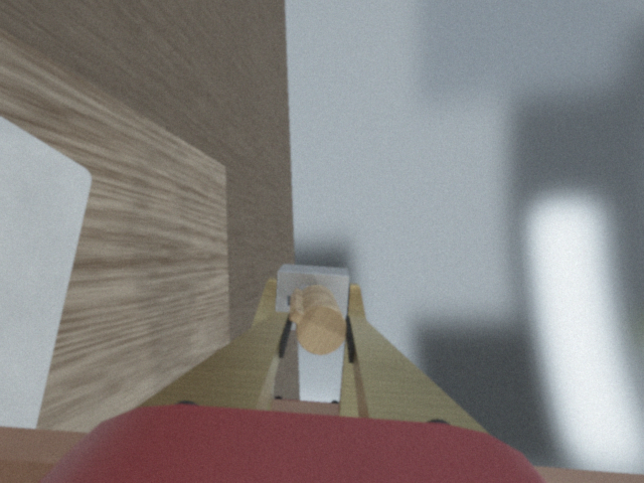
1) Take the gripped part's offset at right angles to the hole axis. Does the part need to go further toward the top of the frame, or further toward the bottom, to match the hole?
Further toward the bottom

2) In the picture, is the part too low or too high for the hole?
It's too high in the picture.

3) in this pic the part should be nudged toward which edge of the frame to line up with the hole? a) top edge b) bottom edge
b

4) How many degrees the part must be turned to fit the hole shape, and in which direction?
26.4° counterclockwise

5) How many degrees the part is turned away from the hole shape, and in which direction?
26.4° clockwise

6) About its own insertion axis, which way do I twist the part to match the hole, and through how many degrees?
Counterclockwise, through 26.4 degrees.

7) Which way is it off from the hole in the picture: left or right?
Right

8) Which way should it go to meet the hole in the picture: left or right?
Left

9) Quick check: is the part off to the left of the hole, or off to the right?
It's off to the right.

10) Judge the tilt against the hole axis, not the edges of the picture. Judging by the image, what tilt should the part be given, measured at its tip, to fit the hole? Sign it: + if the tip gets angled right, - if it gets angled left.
4.7°
